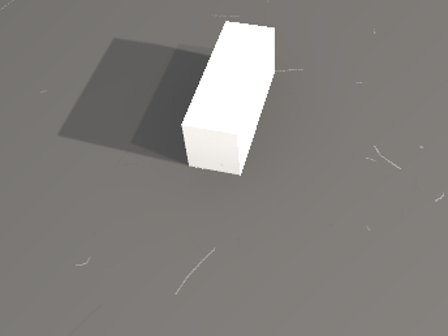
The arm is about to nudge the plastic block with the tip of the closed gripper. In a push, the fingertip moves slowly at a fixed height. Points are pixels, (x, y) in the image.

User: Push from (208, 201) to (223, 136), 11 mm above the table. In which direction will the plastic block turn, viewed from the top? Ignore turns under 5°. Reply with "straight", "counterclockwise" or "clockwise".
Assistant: straight
